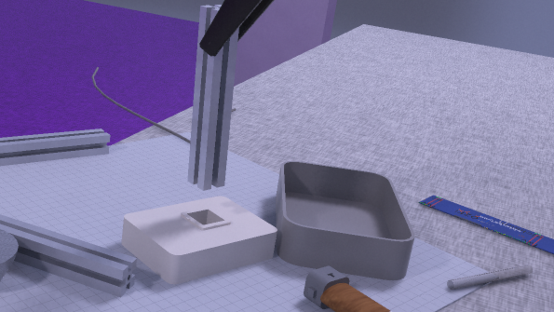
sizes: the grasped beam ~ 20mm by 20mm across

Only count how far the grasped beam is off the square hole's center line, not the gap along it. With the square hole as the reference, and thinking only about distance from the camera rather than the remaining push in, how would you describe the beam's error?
Further from the camera than the target
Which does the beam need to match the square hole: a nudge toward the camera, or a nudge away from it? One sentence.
It needs a nudge toward the camera.
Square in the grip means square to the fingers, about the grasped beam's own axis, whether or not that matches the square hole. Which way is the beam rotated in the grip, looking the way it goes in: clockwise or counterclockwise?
clockwise
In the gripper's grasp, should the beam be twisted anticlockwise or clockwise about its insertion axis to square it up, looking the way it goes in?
Anticlockwise
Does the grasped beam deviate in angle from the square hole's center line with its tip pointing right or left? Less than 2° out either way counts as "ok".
Right
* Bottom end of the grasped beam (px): [205, 183]
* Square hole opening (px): [205, 216]
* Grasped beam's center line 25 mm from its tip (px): [208, 152]
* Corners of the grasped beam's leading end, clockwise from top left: [187, 181], [208, 176], [224, 185], [203, 190]
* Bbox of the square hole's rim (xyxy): [186, 209, 225, 225]
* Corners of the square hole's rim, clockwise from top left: [186, 213], [208, 209], [225, 220], [203, 225]
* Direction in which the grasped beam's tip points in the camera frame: [-0.06, 0.94, 0.32]
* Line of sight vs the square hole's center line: 65°
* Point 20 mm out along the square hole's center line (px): [209, 192]
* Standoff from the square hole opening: 25.4 mm
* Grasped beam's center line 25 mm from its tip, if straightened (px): [210, 152]
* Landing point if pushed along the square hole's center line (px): [201, 214]
